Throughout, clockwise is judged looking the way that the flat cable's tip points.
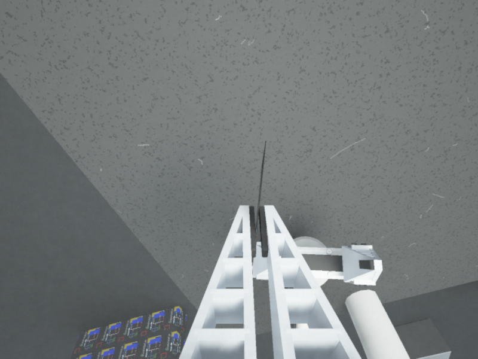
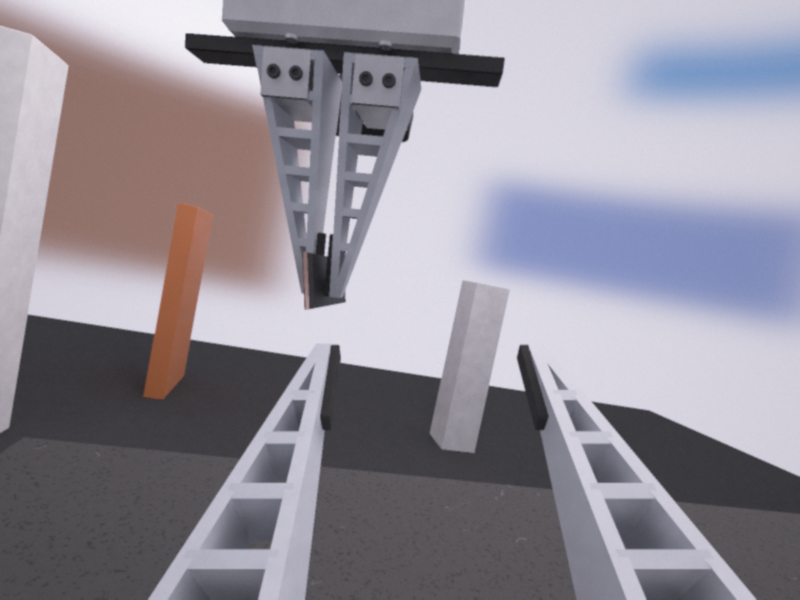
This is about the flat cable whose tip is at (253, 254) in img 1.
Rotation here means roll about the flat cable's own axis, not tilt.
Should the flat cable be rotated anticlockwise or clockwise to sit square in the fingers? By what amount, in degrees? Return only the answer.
9 degrees anticlockwise
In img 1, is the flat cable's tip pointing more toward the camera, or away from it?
Away
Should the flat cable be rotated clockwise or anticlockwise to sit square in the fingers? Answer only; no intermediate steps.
Anticlockwise
